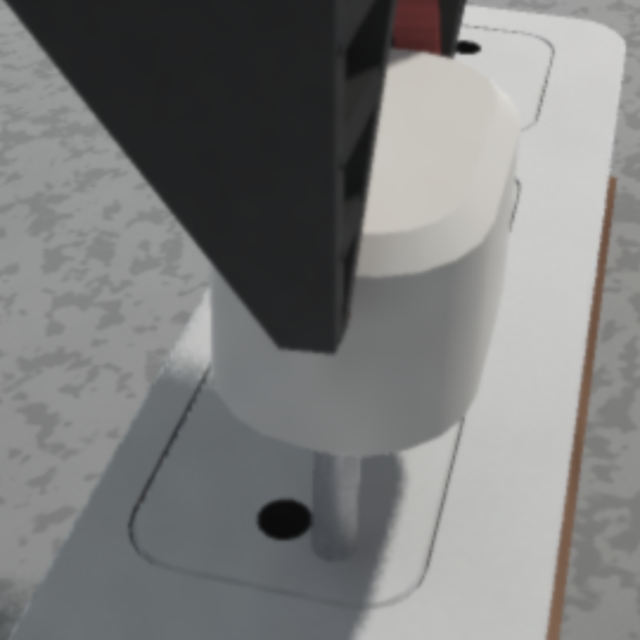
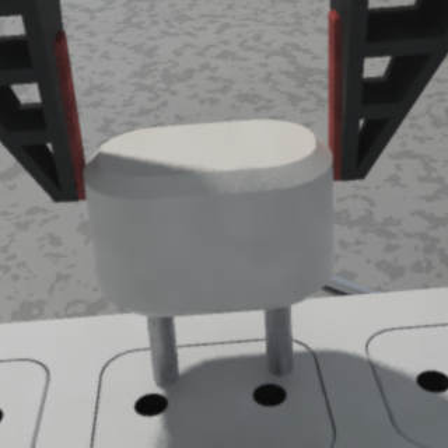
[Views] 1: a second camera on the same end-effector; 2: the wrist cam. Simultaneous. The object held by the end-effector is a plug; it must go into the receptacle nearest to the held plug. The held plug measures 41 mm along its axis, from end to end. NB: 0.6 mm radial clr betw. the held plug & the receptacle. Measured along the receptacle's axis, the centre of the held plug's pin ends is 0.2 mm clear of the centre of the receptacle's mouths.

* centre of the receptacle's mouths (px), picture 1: [309, 453]
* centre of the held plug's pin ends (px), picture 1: [357, 478]
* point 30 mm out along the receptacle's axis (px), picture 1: [313, 211]
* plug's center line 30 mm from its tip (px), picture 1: [369, 234]
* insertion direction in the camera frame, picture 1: [-0.03, 0.89, 0.46]
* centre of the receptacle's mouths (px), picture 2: [210, 399]
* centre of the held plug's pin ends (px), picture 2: [223, 374]
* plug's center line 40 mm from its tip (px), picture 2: [206, 152]
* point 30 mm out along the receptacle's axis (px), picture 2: [196, 233]
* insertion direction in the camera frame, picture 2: [0.07, 0.94, 0.34]
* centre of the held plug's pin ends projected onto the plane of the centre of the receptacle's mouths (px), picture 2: [223, 375]
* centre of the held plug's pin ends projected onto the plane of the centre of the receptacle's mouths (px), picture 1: [357, 479]
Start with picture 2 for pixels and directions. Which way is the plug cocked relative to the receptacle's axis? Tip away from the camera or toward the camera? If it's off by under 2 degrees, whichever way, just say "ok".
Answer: ok
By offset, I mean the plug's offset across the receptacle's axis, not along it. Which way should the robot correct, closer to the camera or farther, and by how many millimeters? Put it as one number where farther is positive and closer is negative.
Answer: -5.7 mm
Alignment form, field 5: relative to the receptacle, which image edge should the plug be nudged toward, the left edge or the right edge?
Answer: Left edge
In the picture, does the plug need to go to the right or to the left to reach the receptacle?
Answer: It needs to go to the left.
